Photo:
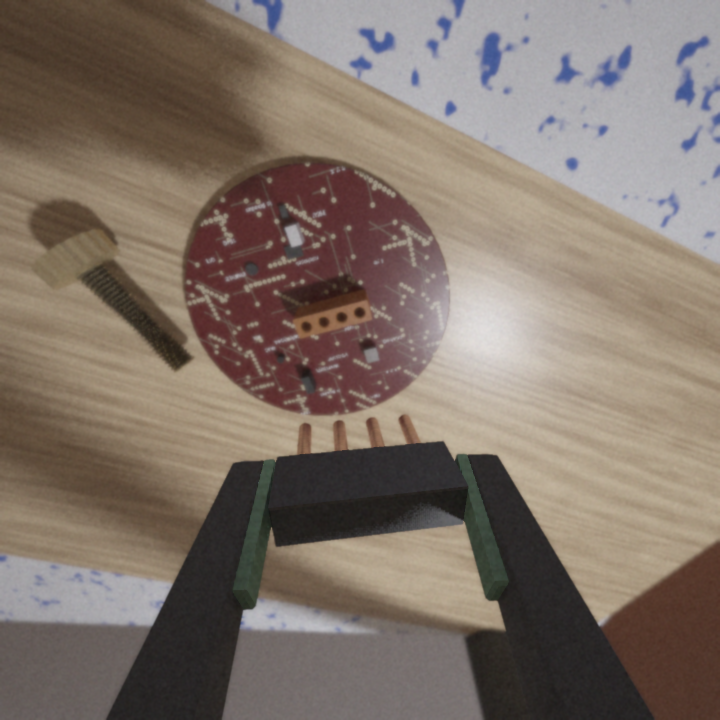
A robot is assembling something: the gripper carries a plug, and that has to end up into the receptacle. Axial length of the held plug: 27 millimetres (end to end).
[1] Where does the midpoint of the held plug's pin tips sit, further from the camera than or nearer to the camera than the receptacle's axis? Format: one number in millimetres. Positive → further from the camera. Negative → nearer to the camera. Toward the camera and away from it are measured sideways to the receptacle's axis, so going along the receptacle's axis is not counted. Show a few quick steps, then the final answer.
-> Leading end at [355, 423], receptacle at [332, 319]
Gap along the axis ≈ 71.1 mm
Pushed straight in, it lands at [354, 315]
Its miss has a component of 6.1 px nearer to the camera
Scale that way ≈ 2.18 px/mm
Offset = 6.1 / 2.18 = 2.8 mm
Answer: -2.8

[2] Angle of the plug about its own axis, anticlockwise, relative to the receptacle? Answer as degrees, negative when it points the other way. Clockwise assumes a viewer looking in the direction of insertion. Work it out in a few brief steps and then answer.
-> Across its leading end, its midline runs from [299, 428] to [409, 419]
Matched to the receptacle, that would run from [302, 439] to [408, 407]
So it's rolled about 14° clockwise
Answer: -14

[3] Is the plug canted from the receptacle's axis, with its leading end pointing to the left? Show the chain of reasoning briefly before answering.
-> Leading end at [355, 423]
20 mm back along its center line: [366, 485]
If it were straight, that would be at [356, 492]
The difference has a component of 9.1 px to the right
At about 5.28 px/mm, that's 9.1 / 5.28 = 1.7 mm
Its back end leans asin(1.7 / 20) = 5° that way, so its leading end points to the left
Answer: yes

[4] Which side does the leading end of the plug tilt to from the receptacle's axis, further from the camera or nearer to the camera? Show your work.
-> Leading end at [355, 423]
20 mm back along its center line: [366, 485]
If it were straight, that would be at [356, 492]
The difference has a component of 7.0 px nearer to the camera
At about 3.68 px/mm, that's 7.0 / 3.68 = 1.9 mm
Its back end leans asin(1.9 / 20) = 5° that way, so its leading end points further from the camera
Answer: further

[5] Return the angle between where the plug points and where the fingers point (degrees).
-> 14°

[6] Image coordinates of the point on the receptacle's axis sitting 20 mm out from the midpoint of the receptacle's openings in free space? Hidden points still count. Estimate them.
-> [329, 340]

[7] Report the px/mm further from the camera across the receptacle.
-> 2.2

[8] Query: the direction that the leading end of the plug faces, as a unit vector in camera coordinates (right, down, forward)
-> [-0.12, -0.40, 0.91]

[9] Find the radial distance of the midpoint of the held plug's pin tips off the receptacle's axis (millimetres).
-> 9.6 mm
